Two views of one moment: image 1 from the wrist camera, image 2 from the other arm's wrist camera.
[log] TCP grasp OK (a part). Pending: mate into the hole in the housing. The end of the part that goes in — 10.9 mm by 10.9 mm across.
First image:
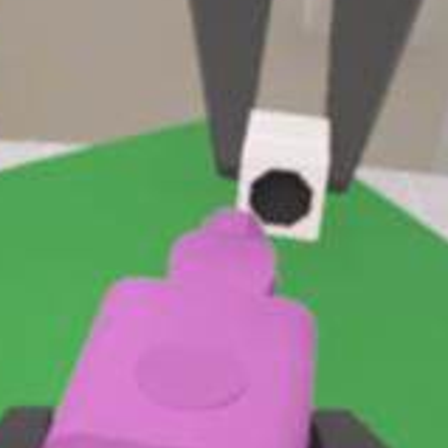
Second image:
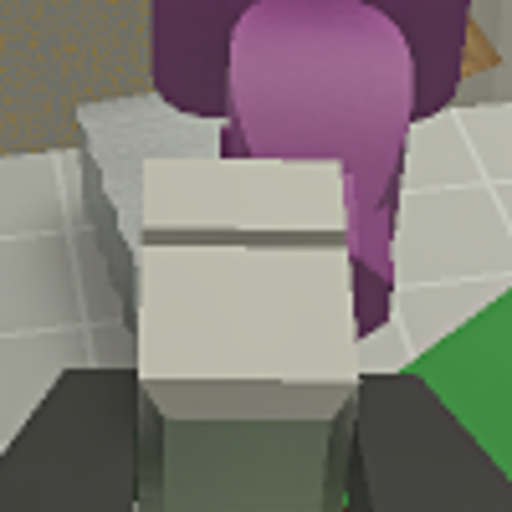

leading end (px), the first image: [234, 235]
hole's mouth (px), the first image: [280, 198]
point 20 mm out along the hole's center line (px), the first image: [274, 252]
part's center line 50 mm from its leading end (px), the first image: [193, 407]
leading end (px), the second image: [325, 303]
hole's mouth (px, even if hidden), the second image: [238, 231]
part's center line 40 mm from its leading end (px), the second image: [308, 14]
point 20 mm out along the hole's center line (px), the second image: [234, 73]
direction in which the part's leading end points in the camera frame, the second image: [-0.03, 0.73, -0.68]
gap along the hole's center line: 0.6 mm
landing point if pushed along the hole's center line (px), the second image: [325, 308]
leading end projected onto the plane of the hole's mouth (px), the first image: [234, 234]
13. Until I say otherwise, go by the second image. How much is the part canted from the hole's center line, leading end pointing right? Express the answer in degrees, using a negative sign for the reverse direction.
-0.9
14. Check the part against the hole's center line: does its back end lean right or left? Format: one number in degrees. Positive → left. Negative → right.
-0.9
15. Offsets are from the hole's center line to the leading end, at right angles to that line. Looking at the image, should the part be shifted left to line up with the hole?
Yes
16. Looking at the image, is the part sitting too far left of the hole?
No
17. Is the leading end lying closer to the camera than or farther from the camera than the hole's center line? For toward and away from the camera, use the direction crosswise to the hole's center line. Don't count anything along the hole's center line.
farther
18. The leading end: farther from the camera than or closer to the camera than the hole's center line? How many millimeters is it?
farther, 8.9 mm
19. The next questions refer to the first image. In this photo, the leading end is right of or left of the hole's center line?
left
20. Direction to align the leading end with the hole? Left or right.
right
